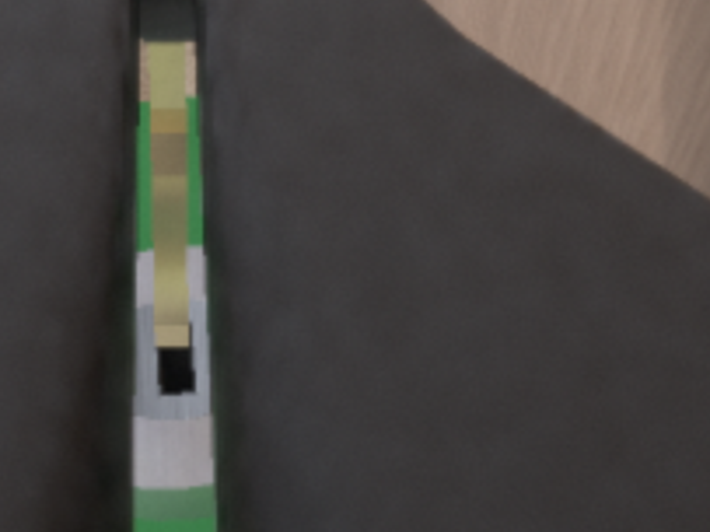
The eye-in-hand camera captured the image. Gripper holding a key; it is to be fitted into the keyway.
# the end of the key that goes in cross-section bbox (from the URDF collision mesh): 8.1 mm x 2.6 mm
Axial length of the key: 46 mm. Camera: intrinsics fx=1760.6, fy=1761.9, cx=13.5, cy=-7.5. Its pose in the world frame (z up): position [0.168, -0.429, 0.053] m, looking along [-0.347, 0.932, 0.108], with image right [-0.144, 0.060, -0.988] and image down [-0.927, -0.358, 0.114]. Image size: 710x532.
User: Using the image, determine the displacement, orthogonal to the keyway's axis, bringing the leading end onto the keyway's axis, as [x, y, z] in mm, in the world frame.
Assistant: [0.8, 4.4, 0.2]
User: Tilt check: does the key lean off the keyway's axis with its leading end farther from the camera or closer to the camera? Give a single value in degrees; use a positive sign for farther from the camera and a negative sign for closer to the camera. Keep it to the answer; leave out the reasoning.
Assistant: -9
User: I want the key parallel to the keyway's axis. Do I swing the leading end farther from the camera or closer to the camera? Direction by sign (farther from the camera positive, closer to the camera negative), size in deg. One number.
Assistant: 9
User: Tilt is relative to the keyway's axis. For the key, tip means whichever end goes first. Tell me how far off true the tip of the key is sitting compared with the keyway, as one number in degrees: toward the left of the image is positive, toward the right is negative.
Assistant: 6°
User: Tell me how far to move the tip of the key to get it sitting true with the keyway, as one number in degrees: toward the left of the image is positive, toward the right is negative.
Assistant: -6°
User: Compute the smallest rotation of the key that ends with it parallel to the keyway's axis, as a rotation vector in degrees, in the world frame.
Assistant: [-1, -6, -9]
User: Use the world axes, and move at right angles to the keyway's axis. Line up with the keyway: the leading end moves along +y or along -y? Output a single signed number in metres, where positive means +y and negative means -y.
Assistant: 0.0044
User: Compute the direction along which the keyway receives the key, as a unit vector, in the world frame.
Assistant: [-0.98, 0.18, 0.00]
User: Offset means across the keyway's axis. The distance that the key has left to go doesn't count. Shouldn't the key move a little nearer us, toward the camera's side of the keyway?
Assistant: No
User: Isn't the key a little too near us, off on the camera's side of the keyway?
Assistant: Yes
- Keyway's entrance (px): [175, 357]
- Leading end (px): [171, 338]
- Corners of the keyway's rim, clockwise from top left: [155, 323], [191, 320], [196, 393], [158, 397]
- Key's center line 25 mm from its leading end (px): [167, 42]
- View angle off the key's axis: 57°
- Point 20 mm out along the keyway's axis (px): [147, 161]
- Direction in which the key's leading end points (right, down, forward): [0.05, 0.93, 0.37]
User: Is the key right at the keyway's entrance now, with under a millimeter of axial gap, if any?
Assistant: No
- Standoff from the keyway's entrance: 0.0062 m
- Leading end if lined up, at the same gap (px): [167, 300]
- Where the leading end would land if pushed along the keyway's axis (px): [180, 396]
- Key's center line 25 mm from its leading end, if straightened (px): [133, 72]
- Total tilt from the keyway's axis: 11°
